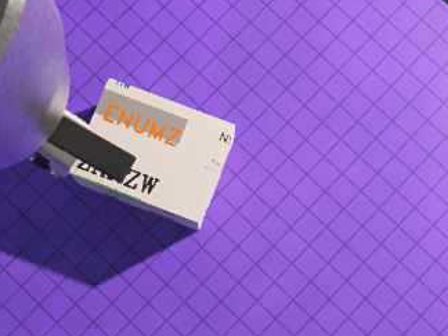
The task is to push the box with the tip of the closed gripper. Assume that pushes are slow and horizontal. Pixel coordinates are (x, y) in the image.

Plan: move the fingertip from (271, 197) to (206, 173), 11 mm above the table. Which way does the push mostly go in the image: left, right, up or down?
left

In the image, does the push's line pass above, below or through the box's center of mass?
Through it

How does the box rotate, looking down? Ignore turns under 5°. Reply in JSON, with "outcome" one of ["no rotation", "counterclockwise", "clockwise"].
{"outcome": "no rotation"}
